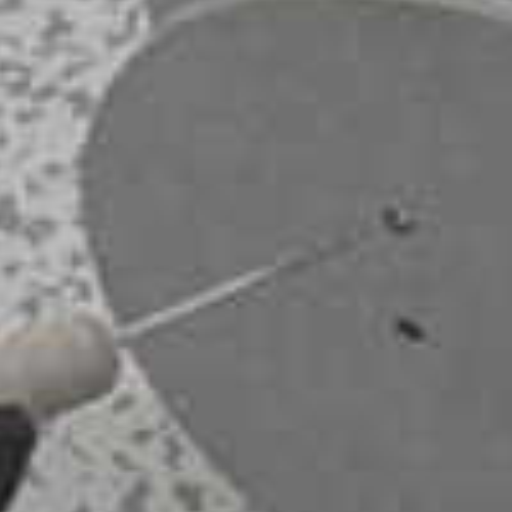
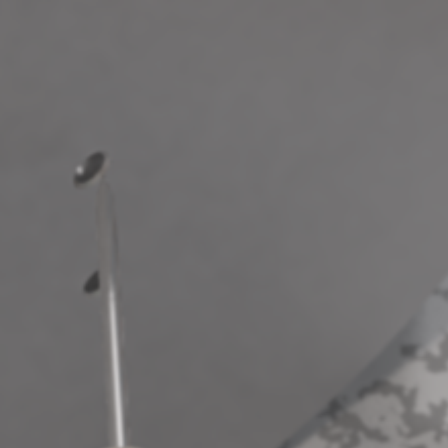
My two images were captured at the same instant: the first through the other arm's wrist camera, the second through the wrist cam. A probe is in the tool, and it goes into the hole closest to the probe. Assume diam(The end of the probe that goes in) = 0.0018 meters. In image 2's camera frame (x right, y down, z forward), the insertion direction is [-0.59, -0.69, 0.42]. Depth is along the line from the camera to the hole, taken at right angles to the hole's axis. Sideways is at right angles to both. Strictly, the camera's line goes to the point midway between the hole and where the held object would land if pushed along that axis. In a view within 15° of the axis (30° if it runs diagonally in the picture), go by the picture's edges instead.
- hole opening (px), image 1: (397, 224)
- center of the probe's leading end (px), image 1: (377, 224)
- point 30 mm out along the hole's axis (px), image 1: (252, 428)
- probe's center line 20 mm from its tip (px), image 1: (201, 303)
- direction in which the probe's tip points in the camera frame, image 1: [0.85, -0.40, 0.33]
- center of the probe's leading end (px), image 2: (103, 175)
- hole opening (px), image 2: (92, 170)
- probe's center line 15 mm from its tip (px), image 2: (111, 313)
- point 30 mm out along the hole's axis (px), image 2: (302, 383)
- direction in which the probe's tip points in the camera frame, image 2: [-0.04, -0.89, 0.46]
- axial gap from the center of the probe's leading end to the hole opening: 2.8 mm
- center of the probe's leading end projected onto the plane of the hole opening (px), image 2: (85, 157)
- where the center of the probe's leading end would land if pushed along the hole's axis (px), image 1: (390, 206)
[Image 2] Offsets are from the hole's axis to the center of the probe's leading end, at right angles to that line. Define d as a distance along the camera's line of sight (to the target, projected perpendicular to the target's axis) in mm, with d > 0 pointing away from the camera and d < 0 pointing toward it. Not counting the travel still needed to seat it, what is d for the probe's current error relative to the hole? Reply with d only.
-2.4
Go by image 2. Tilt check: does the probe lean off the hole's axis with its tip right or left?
right
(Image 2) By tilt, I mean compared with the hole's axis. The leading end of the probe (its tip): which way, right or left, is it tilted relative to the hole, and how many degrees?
Right, 31°
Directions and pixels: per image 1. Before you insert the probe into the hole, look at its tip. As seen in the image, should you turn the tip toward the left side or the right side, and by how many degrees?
The left side, 29 degrees
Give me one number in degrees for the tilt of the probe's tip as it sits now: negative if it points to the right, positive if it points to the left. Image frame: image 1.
-29°
